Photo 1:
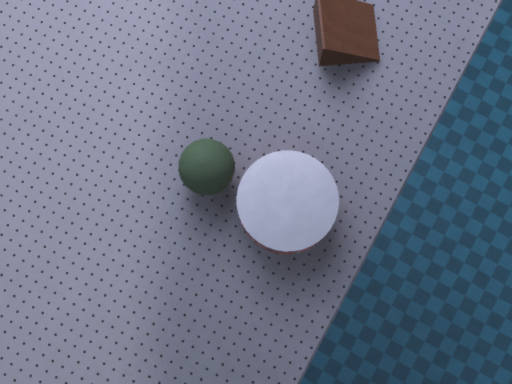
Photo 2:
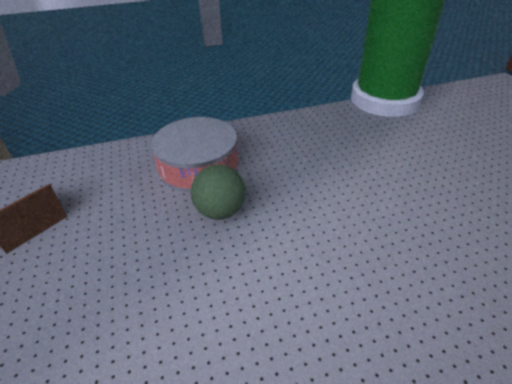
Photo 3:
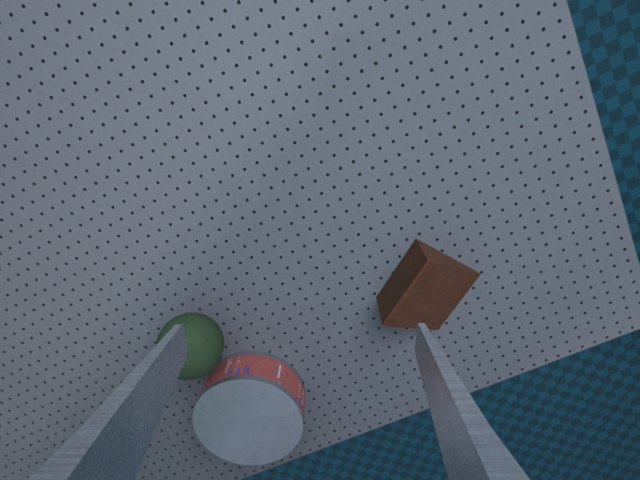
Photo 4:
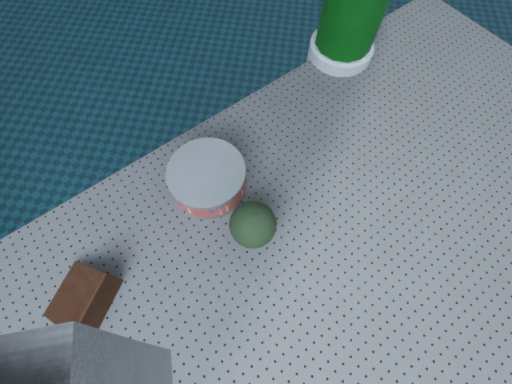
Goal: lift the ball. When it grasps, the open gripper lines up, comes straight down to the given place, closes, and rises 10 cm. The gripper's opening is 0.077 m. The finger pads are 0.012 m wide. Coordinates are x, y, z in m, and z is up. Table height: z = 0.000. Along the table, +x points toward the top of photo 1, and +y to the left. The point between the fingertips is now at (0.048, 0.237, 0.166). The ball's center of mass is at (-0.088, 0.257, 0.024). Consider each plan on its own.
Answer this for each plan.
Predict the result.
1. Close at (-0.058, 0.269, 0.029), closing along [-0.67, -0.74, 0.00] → A finger hits the ball on the way in.
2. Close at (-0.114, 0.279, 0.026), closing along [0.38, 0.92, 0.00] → The fingers miss it, and close on air.
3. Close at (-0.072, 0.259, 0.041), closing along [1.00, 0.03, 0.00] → It slips out of the fingers as they lift.
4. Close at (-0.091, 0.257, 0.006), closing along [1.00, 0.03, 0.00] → It's held firmly, and lifts cleanly.
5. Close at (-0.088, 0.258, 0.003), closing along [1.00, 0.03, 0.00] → It's held firmly, and lifts cleanly.
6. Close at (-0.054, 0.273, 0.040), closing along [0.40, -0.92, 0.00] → The fingers miss it, and close on air.
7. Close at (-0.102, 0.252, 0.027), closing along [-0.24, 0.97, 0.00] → A finger hits the can on the way in.
